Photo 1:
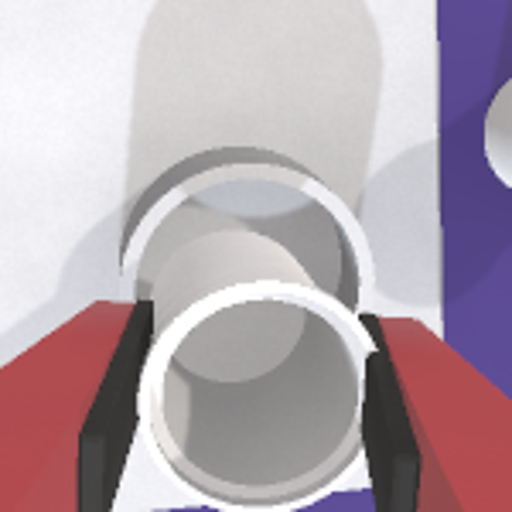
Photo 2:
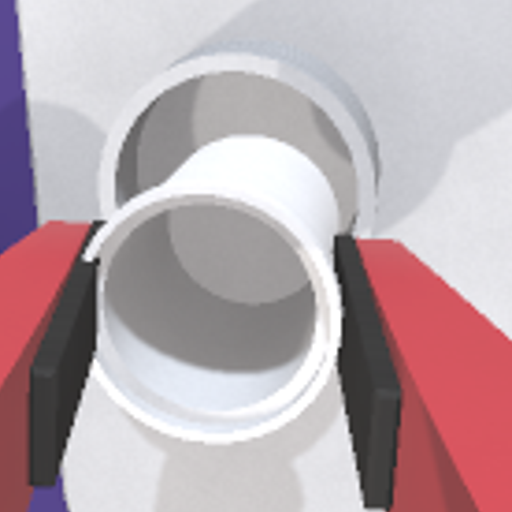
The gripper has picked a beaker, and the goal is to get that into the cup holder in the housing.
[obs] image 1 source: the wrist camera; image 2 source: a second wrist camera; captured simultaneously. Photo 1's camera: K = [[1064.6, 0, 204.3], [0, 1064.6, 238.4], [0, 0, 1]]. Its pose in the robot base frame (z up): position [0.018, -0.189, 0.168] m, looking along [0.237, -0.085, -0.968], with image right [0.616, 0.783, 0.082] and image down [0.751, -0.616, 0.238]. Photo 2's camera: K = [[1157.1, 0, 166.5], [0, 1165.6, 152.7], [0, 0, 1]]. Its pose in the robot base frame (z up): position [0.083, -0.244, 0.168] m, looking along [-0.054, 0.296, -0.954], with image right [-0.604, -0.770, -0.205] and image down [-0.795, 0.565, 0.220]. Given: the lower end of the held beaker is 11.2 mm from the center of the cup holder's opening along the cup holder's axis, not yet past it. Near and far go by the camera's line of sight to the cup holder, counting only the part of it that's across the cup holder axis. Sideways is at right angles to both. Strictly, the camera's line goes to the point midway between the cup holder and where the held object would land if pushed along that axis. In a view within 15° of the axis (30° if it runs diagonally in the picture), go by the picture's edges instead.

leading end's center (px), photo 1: x=231, y=309
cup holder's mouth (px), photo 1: x=248, y=290
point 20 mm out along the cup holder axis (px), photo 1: x=266, y=334
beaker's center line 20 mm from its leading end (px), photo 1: x=249, y=360
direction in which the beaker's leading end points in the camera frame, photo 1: [-0.08, -0.24, 0.97]
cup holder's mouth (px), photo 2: x=233, y=194
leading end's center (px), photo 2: x=249, y=223
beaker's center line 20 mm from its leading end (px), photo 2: x=224, y=275
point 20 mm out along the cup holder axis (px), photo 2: x=208, y=237
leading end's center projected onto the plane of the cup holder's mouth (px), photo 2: x=261, y=200
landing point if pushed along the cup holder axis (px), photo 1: x=223, y=286

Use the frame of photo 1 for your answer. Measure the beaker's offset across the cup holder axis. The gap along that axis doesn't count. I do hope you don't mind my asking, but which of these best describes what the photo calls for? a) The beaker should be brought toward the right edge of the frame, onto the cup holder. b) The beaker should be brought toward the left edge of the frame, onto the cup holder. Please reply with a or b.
a

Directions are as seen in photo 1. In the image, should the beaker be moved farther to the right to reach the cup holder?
Yes
